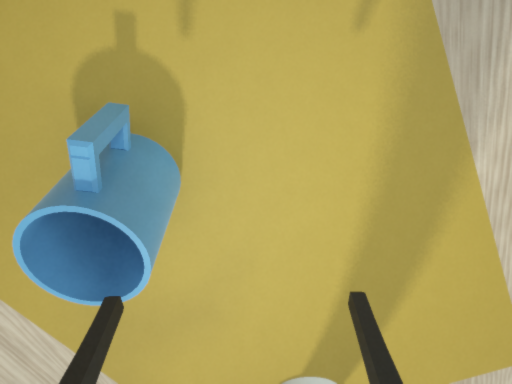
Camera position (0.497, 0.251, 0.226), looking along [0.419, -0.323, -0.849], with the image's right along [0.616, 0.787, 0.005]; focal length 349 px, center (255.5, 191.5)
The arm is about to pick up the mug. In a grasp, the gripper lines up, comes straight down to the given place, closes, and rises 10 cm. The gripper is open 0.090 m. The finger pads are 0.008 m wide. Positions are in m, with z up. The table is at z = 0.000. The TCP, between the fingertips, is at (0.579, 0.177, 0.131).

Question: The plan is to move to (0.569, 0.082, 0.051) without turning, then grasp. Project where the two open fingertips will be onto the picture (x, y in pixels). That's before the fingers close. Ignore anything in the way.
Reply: (55, 257) and (189, 255)

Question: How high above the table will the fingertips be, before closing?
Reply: 0.051 m

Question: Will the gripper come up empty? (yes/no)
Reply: yes
